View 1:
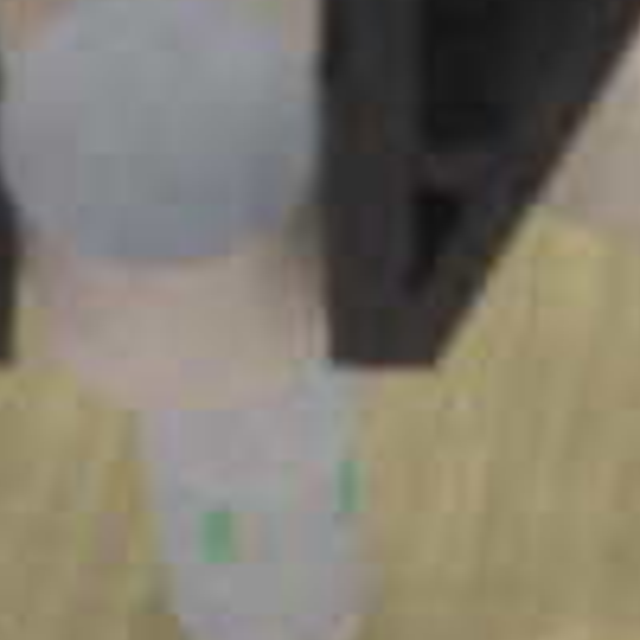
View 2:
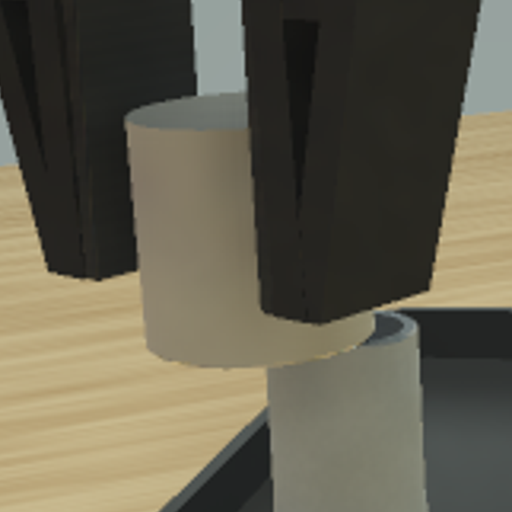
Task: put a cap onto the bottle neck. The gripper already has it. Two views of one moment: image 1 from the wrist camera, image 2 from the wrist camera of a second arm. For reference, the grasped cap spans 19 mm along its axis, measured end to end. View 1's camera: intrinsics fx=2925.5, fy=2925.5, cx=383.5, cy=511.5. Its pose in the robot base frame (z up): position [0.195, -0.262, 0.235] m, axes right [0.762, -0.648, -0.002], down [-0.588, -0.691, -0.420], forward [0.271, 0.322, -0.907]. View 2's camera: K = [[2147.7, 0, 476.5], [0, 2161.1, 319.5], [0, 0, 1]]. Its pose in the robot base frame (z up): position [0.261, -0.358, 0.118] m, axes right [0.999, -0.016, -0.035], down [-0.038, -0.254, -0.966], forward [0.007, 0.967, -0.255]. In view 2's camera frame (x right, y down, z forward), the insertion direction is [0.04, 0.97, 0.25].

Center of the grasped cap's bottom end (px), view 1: [184, 284]
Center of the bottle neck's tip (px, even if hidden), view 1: [233, 197]
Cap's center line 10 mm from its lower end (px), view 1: [171, 205]
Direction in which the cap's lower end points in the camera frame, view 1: [0.01, 0.41, 0.91]
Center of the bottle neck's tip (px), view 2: [341, 328]
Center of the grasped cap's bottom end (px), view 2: [261, 337]
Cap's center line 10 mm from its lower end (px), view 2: [252, 219]
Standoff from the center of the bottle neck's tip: 0.3 mm
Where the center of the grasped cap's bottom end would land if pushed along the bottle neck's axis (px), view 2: [261, 340]
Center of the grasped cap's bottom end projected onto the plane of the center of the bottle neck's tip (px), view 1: [184, 286]
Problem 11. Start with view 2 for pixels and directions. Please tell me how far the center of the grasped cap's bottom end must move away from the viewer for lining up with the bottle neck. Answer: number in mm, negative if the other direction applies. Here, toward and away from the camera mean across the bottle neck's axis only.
2.6
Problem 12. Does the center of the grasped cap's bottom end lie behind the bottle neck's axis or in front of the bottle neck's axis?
In front
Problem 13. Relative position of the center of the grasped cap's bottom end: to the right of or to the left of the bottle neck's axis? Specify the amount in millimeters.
6.7 mm left
